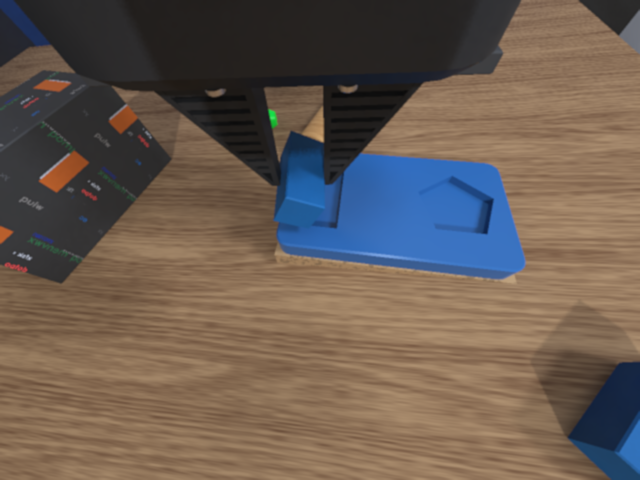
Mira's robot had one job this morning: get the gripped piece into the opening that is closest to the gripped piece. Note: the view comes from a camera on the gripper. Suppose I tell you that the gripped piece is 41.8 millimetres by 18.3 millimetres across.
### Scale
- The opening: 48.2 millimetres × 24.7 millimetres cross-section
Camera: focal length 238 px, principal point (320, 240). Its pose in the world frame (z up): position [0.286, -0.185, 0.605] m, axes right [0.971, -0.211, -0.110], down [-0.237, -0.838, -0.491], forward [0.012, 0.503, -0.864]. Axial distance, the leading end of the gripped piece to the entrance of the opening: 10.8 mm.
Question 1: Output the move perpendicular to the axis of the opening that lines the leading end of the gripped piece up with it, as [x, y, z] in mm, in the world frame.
[15.9, 5.7, -1.1]
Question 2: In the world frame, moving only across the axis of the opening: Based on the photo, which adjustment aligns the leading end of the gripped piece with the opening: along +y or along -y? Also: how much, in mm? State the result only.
5.7 mm +y
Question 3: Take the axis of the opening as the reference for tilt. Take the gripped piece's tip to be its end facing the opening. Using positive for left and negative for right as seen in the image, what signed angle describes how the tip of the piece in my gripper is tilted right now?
26°
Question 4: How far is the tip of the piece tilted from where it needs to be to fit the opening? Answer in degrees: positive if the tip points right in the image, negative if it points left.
-26°
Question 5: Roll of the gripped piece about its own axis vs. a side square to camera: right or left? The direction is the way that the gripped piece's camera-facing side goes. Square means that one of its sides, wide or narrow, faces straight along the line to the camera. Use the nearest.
right
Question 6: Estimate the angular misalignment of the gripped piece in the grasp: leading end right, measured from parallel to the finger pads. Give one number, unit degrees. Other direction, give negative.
-26
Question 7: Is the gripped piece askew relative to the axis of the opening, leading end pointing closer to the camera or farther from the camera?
farther
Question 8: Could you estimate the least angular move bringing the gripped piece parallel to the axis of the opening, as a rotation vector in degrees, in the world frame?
[-7, -25, 0]
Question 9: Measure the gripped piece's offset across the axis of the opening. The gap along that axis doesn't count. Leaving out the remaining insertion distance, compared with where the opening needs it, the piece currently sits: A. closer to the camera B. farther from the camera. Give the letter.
A
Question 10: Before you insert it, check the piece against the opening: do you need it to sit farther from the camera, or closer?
Farther
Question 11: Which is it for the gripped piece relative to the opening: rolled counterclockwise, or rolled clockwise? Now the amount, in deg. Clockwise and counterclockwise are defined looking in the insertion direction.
9° counterclockwise
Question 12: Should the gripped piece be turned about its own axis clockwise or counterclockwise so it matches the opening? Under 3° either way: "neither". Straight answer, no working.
clockwise
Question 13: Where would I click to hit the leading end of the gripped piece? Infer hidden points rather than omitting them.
(293, 192)
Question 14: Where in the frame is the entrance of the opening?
(320, 191)
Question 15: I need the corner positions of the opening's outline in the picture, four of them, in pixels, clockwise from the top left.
(306, 161), (345, 164), (337, 228), (292, 223)
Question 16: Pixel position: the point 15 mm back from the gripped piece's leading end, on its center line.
(303, 173)
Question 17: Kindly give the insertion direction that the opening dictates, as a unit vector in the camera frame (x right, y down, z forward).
[0.03, 0.48, 0.88]
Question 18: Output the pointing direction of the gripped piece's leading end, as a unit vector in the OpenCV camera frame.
[-0.41, 0.42, 0.81]
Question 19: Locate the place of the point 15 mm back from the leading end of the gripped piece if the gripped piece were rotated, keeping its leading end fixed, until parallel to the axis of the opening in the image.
(289, 171)
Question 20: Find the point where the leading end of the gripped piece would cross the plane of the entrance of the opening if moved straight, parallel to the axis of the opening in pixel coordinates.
(295, 204)
